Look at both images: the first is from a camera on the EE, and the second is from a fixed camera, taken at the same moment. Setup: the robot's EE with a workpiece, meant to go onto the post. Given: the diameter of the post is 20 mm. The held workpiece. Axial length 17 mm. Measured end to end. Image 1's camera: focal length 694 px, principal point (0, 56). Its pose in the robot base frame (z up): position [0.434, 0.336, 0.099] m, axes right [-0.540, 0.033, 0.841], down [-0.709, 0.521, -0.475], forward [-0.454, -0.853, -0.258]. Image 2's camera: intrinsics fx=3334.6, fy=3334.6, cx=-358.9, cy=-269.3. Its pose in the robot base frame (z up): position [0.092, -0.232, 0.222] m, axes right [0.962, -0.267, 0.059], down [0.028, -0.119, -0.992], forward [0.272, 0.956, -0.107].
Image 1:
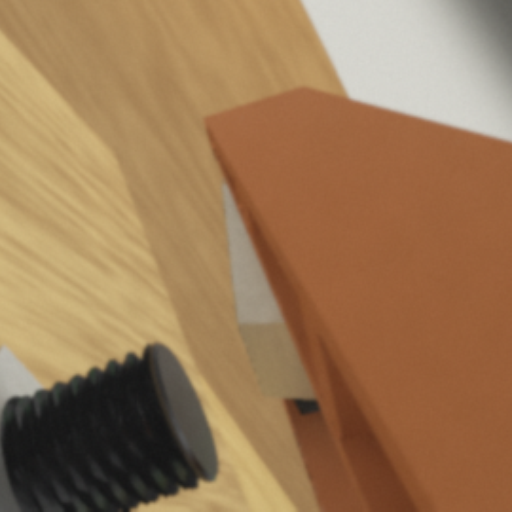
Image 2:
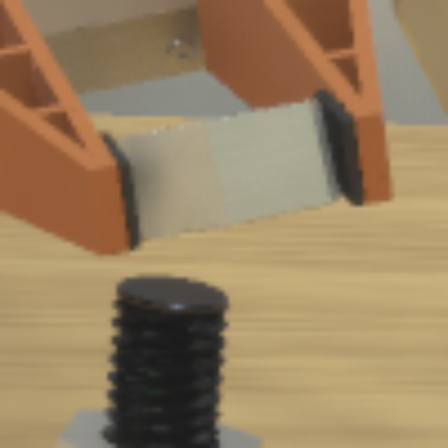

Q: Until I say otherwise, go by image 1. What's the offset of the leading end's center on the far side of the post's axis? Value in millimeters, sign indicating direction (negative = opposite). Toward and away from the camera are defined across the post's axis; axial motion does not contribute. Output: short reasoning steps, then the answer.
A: Image 1: leading end at (246, 265), post at (188, 406)
Image 2: leading end at (240, 219), post at (172, 290)
Let g be the gap along the axis, d the offset away from image 1's camera, and s the offset downward in image 1
s ≈ -14.8 mm
In image 1 it looks 16.9 mm out along the axis: 0.97 g + 0.23 d + 0.02 s = 16.9
In image 2 it looks 10.3 mm across the axis (right is positive): -0.49 d - 0.87 s = 10.3
Solving: g = 16.5 mm, d = 5.3 mm
Final answer: +5.3

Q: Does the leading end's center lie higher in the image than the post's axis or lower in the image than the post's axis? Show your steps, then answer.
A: Leading end at (246, 265), post at (188, 406)
Gap along the axis ≈ 16.3 mm
Pushed straight on, it lands at (152, 305)
Its miss has a component of 107.0 px toward the top of the picture
Scale that way ≈ 7.22 px/mm
Offset = 107.0 / 7.22 = 14.8 mm
Final answer: Higher

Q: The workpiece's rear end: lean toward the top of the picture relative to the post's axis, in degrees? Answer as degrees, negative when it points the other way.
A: -20

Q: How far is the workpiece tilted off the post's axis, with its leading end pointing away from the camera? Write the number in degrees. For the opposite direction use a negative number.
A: +2
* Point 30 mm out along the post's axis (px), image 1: (390, 330)
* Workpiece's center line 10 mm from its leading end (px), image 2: (228, 160)
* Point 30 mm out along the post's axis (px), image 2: (185, 118)
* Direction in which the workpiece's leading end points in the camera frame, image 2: [0.19, 0.97, -0.14]
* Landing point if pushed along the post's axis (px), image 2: (233, 315)
